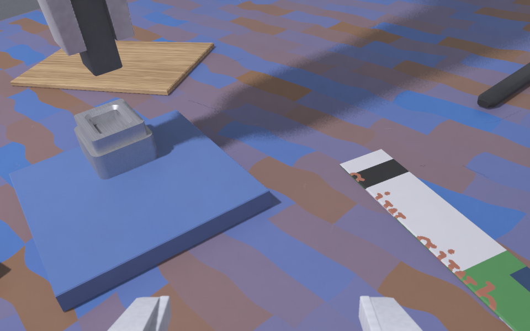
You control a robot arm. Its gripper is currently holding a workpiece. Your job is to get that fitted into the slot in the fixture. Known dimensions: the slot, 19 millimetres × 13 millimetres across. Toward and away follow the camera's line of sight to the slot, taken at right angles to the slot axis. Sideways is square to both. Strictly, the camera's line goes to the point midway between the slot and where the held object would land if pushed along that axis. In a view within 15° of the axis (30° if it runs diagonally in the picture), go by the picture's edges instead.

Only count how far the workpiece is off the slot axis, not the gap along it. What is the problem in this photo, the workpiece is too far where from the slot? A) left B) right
B

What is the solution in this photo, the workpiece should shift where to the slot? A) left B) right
A

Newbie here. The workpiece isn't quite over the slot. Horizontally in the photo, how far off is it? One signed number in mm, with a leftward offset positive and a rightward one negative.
-4.7 mm
